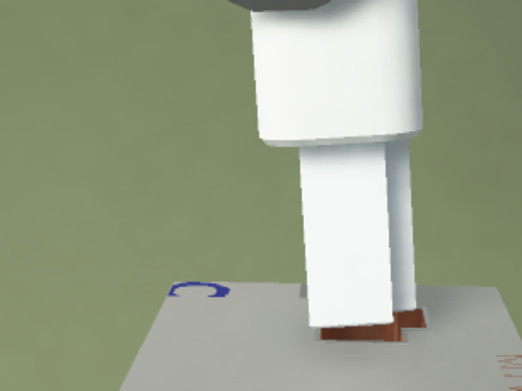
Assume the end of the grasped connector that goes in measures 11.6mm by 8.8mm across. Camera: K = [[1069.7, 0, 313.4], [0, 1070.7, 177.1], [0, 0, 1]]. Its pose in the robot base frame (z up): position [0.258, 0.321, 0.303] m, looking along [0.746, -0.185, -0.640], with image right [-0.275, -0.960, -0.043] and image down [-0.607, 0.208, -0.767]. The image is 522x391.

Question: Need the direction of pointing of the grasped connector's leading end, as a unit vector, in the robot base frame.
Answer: [-0.50, 0.12, -0.86]
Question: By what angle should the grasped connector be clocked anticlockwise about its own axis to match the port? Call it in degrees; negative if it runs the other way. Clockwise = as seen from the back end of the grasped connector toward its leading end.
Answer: -2
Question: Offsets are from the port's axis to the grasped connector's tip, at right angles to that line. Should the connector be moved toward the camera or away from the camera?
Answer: away from the camera
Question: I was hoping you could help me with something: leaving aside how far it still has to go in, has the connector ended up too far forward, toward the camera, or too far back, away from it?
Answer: forward
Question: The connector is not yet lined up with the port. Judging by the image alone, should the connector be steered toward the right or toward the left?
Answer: Toward the right
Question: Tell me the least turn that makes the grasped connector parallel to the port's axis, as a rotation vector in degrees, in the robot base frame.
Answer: [3, -4, -2]
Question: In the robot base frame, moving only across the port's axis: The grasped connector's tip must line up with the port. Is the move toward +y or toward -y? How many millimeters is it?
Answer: 2 mm -y
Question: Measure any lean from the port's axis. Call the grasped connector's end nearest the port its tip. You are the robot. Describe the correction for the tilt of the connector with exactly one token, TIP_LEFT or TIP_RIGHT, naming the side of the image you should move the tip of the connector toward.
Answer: TIP_LEFT
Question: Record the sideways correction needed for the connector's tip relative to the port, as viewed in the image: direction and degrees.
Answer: Left, 4°
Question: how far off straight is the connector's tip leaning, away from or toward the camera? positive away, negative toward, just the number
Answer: -3°
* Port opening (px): (360, 317)
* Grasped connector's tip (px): (348, 307)
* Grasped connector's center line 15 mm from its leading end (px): (338, 131)
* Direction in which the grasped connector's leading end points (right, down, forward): [0.06, 0.99, 0.15]
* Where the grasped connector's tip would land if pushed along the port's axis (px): (348, 327)
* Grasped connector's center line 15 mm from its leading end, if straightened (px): (351, 132)
